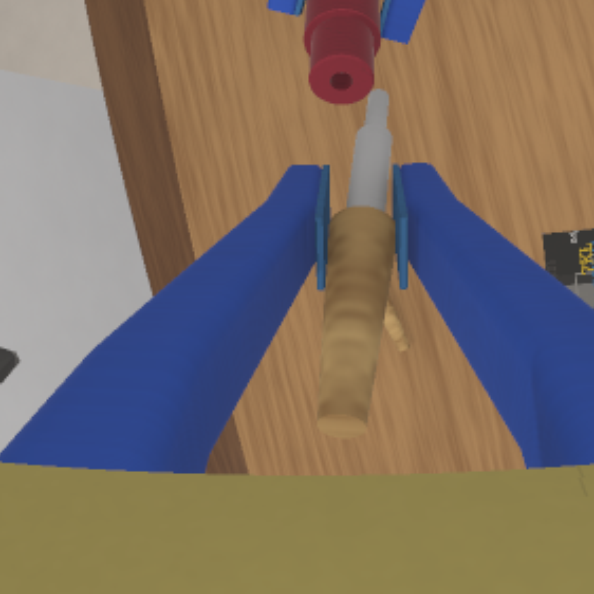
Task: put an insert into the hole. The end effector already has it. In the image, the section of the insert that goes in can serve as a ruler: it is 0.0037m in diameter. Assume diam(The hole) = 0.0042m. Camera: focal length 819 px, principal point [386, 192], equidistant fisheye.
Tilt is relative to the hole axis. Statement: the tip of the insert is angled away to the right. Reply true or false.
true
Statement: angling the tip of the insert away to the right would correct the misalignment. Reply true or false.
false
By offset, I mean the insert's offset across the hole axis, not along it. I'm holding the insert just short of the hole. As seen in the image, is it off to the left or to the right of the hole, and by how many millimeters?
To the right, 7 mm
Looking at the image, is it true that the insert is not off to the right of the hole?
No
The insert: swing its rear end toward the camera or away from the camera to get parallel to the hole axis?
away
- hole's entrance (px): [341, 81]
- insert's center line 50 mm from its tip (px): [352, 324]
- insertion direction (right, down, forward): [-0.03, -0.74, 0.68]
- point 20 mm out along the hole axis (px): [340, 159]
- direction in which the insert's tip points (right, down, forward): [0.06, -0.69, 0.72]
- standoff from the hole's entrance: 5 mm
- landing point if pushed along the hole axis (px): [378, 78]
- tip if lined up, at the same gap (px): [341, 100]
